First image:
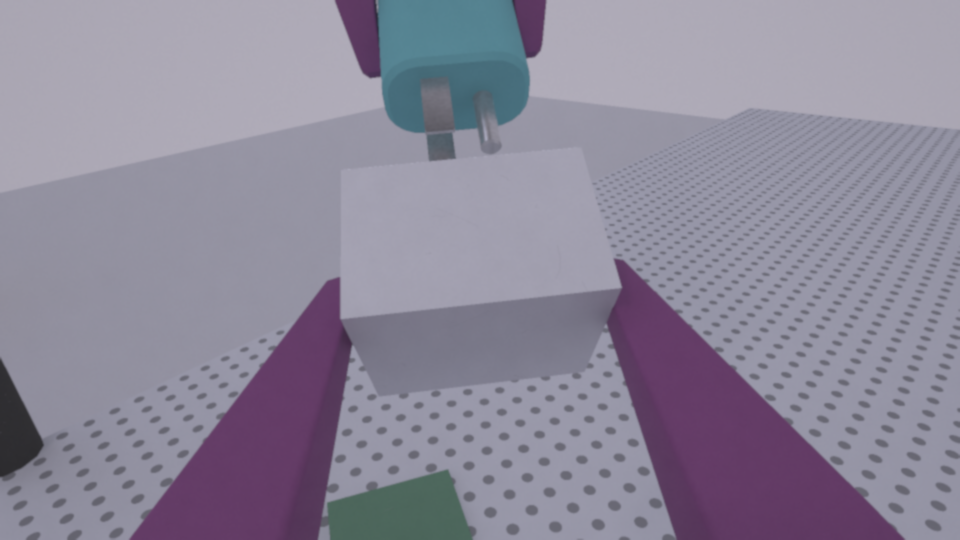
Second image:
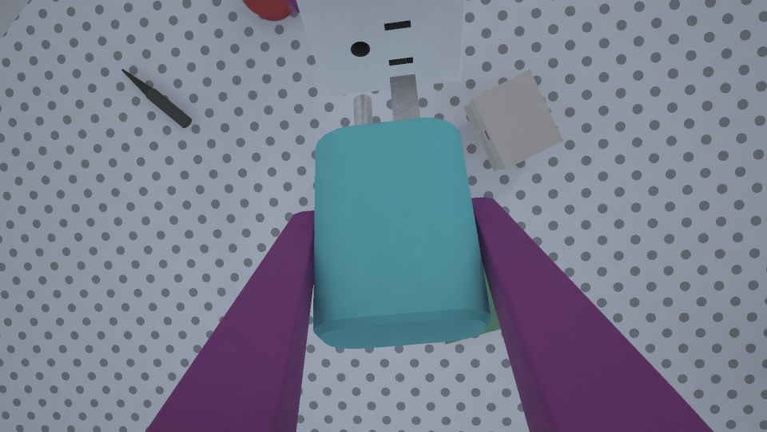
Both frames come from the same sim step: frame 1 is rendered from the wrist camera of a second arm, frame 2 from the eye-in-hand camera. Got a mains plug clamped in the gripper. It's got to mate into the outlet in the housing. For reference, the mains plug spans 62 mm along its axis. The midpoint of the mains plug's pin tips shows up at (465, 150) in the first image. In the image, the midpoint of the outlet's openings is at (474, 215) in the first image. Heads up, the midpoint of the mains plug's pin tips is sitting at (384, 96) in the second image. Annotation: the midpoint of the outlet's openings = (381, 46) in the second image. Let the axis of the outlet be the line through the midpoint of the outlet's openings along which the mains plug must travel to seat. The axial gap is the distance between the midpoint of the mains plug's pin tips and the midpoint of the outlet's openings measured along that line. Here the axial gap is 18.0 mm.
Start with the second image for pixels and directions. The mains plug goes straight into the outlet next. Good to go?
Yes. It's lined up and straight, so guide it straight in.
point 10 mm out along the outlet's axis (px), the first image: (468, 178)
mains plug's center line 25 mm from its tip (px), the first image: (454, 74)
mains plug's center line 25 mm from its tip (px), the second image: (390, 177)
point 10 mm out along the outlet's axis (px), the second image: (383, 73)
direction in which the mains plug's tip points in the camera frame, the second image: [-0.06, -0.89, 0.46]
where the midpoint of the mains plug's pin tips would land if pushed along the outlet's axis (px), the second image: (380, 47)
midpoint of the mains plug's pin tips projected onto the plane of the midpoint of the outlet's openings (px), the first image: (474, 216)

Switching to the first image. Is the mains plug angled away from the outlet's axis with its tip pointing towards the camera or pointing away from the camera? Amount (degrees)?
0.0°
